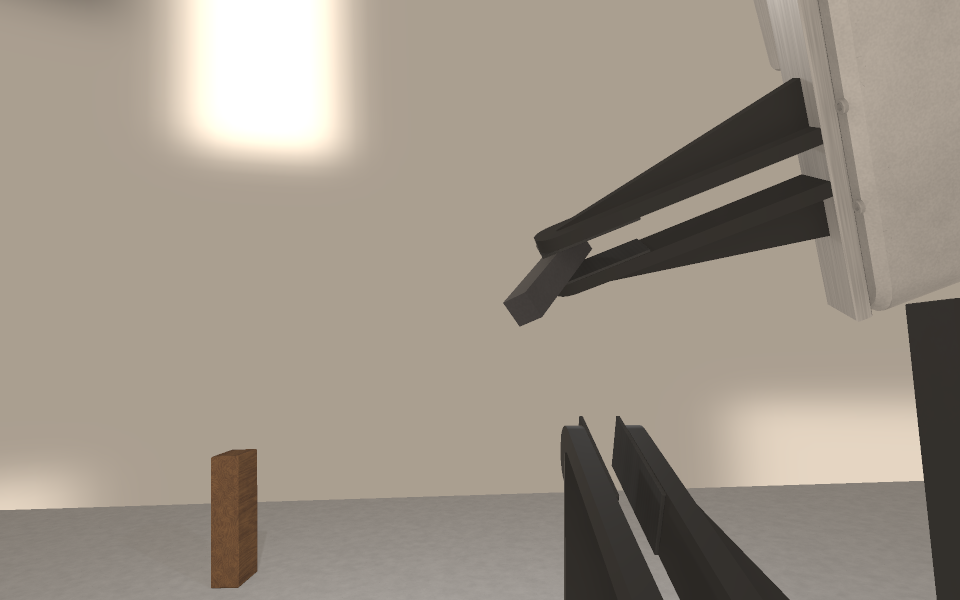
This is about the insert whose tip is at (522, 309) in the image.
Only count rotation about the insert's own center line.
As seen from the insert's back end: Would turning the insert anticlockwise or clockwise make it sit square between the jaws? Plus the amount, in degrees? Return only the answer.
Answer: Anticlockwise, 14.7 deg
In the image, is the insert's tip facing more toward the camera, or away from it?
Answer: Toward
